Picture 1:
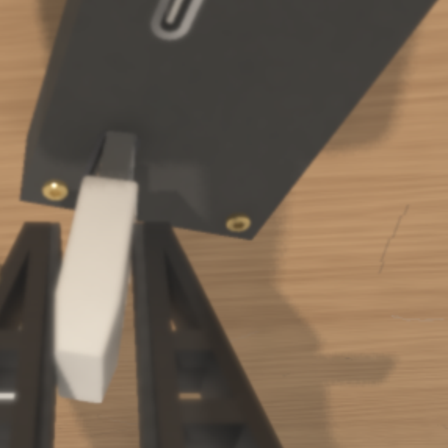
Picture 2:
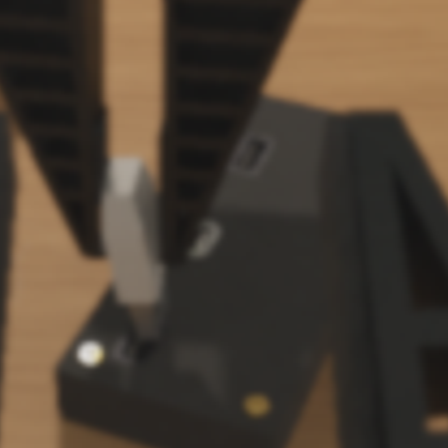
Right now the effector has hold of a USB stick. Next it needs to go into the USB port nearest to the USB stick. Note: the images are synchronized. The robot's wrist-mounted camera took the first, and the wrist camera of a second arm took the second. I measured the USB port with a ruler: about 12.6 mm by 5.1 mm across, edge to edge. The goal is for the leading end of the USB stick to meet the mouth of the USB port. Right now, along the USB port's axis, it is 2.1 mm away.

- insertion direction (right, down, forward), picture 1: [0.00, -0.69, 0.72]
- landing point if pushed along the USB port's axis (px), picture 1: [120, 148]

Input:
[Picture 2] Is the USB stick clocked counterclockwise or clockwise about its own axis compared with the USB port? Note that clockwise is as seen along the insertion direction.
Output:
counterclockwise
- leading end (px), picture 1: [120, 158]
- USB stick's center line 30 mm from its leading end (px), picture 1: [89, 321]

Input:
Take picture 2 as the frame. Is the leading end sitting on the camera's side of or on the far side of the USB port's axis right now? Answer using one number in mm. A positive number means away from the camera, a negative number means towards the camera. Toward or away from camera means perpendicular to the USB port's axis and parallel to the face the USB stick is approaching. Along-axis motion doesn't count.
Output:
3.1

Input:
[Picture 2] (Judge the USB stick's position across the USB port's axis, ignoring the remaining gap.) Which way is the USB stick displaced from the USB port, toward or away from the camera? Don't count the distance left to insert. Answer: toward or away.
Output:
away
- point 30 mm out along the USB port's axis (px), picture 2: [141, 231]
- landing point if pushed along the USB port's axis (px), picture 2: [152, 327]
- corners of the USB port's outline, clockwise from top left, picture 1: [105, 134], [135, 140], [113, 187], [85, 182]
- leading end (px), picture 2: [152, 320]

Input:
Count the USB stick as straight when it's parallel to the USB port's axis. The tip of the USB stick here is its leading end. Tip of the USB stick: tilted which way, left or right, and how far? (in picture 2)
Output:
9° to the right

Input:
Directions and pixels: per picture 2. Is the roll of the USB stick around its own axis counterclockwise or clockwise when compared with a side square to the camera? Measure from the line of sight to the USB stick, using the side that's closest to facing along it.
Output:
clockwise
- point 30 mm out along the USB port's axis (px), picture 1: [113, 327]
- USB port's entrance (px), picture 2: [142, 337]
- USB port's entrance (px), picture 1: [109, 161]

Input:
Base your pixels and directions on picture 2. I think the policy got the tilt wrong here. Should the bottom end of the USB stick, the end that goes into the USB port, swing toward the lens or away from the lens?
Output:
away
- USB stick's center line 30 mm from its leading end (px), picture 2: [128, 206]

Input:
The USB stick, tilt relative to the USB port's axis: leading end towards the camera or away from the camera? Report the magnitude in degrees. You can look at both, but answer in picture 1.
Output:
away, 3 degrees

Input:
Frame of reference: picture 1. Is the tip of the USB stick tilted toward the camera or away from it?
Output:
away
